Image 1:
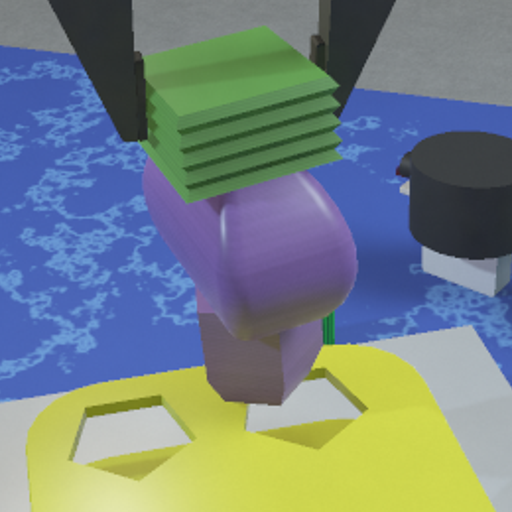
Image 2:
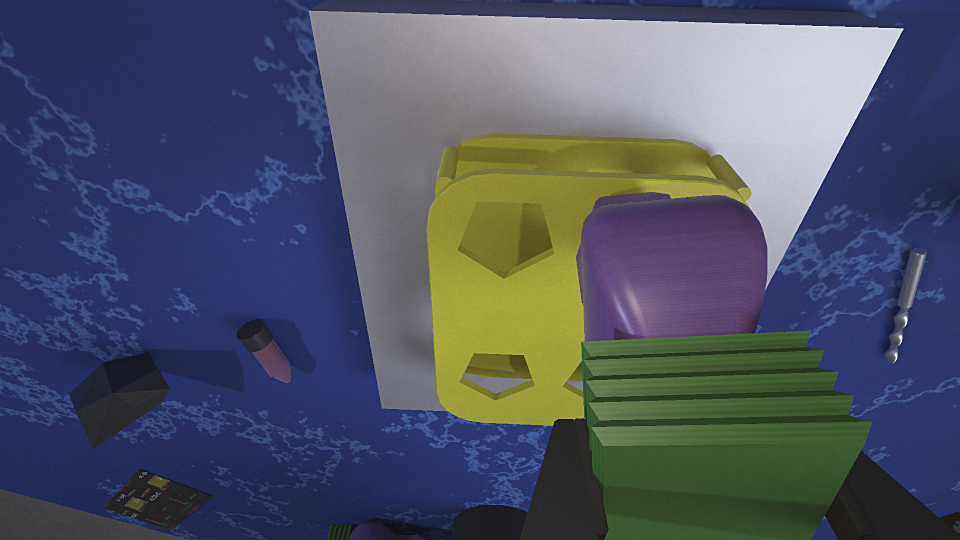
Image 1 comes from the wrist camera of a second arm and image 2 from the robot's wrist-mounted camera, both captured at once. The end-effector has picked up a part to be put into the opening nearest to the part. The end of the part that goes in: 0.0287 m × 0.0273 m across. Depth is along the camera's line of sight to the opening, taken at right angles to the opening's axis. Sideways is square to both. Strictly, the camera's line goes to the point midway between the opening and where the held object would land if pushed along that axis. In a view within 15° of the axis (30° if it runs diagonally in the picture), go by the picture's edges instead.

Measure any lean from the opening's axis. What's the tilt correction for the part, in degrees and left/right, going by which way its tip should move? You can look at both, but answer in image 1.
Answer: 3° left
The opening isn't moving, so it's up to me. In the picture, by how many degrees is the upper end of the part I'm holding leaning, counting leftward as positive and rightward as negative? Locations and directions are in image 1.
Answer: 3°
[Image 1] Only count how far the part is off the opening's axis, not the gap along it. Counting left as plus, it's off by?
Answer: 9.0 mm
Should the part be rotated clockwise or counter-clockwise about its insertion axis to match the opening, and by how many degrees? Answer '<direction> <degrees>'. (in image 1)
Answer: clockwise 10
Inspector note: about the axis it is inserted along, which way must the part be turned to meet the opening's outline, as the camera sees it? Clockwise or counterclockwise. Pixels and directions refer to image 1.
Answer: clockwise
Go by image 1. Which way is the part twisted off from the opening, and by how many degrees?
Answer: Counterclockwise, 10°
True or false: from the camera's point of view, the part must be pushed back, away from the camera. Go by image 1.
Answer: False
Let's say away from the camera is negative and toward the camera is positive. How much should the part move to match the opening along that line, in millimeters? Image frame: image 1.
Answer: +7.0 mm
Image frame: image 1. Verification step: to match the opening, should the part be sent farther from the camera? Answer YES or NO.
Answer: NO
